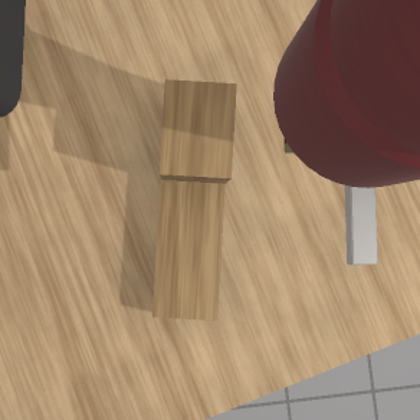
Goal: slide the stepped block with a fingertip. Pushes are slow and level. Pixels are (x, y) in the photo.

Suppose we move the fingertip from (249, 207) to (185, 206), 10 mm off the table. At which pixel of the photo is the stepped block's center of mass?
(193, 175)

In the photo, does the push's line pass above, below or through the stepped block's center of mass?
Below it

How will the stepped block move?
It slides, and turns clockwise by about 30° (seen from above).
